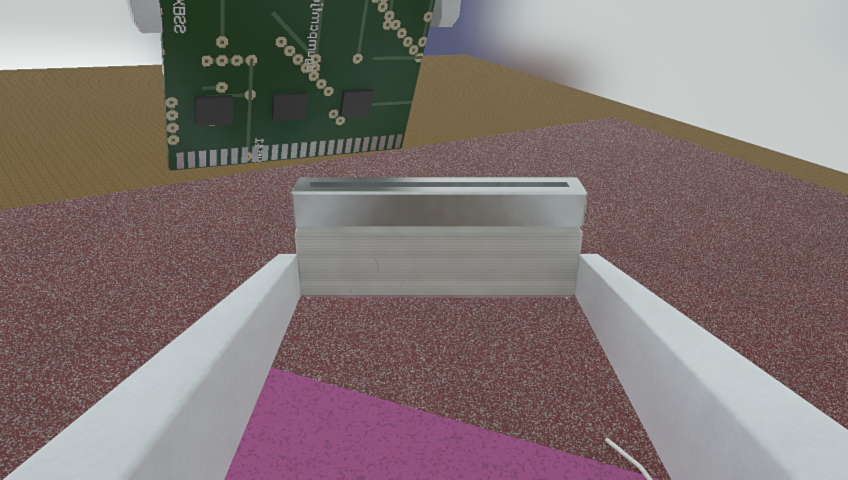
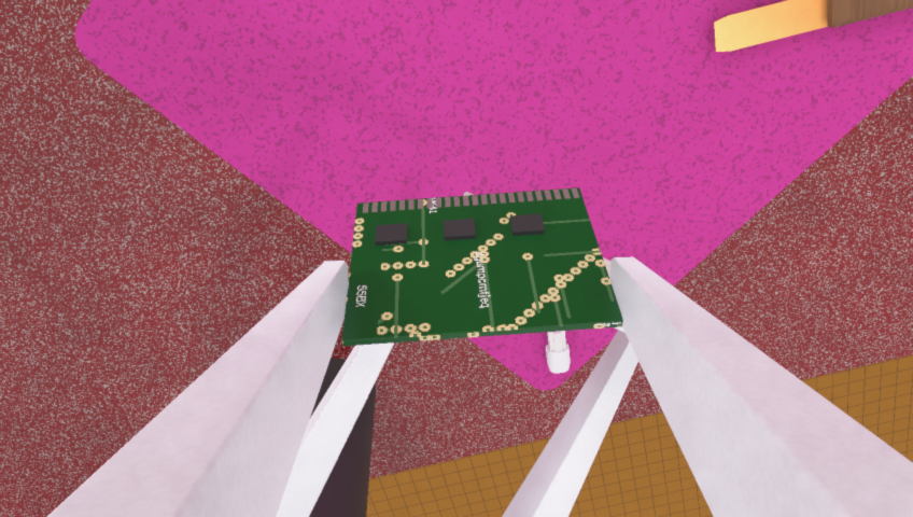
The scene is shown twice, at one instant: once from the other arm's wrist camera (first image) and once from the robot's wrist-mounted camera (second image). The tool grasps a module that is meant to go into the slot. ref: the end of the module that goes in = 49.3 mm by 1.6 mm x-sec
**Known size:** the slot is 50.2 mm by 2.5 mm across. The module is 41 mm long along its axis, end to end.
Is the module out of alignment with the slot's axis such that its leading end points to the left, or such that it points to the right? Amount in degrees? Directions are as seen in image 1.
11 deg left
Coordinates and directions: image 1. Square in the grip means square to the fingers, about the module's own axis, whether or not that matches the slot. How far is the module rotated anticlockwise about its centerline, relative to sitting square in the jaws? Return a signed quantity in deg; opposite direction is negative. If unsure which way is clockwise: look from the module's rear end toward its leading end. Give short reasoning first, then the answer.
Across its leading end, its midline runs from (171, 168) to (398, 147)
Square in the fingers, that would run from (170, 166) to (399, 149)
So it's rolled about 2° anticlockwise
So: +2
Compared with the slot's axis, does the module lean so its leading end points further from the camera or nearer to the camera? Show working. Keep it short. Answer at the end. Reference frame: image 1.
If it were straight, the module would be seen about 72° from end-on
It's seen about 56° from end-on
Its rear end leans 72 - 56 = 16° nearer to the camera, so its leading end points further from the camera
So: further
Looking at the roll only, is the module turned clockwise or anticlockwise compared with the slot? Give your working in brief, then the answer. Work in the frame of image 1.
Across its leading end, its midline runs from (171, 168) to (398, 147)
Matched to the slot, that would run from (175, 133) to (409, 179)
So it's rolled about 29° anticlockwise
So: anticlockwise
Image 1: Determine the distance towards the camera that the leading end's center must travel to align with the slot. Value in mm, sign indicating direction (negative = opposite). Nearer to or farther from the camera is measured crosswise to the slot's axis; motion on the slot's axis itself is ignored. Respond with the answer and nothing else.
+13.0
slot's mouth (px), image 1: (438, 184)
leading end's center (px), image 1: (294, 157)
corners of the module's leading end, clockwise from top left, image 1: (170, 166), (396, 145), (399, 149), (172, 171)
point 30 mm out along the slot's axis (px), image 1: (440, 21)
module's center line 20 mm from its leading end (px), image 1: (303, 68)
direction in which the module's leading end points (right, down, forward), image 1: [-0.21, 0.75, 0.62]
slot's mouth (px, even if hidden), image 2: (561, 285)
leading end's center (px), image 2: (468, 197)
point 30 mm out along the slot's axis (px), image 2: (577, 351)
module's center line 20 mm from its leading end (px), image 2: (474, 256)
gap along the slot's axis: 2.1 mm
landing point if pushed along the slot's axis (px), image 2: (468, 194)
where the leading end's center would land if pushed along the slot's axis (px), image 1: (295, 166)
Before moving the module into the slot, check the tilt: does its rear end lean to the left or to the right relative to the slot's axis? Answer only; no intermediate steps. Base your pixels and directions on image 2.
right
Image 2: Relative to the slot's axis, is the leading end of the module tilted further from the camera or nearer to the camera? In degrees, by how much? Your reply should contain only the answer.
18 deg nearer
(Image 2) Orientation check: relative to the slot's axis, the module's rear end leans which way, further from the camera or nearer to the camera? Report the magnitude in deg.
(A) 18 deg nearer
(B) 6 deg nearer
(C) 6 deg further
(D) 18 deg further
D
